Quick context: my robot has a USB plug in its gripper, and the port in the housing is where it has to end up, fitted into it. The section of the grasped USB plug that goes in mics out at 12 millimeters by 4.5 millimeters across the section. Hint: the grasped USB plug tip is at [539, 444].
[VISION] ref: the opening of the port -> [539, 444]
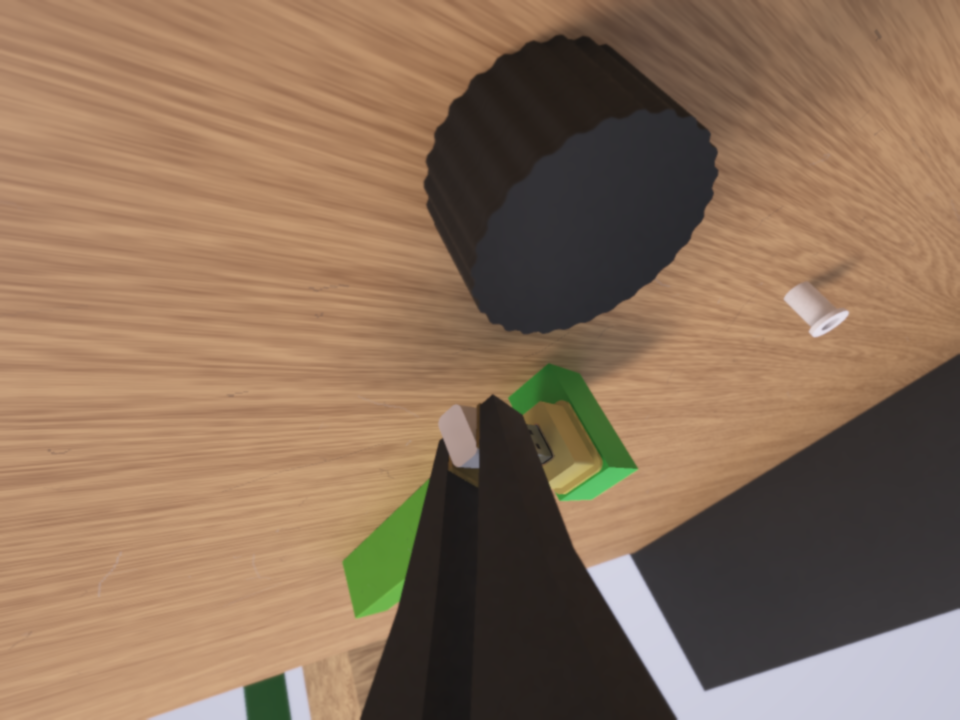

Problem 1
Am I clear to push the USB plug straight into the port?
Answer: Yes. It's lined up and straight, so slide it straight in.
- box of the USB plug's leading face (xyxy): [526, 425, 552, 463]
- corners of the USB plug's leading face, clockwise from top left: [526, 432], [536, 425], [552, 456], [542, 463]
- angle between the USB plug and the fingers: 60 deg
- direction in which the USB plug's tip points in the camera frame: [0.65, 0.19, 0.74]
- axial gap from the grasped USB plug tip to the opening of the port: 0.1 mm
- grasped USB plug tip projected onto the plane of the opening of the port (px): [539, 444]
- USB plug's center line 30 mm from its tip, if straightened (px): [480, 437]
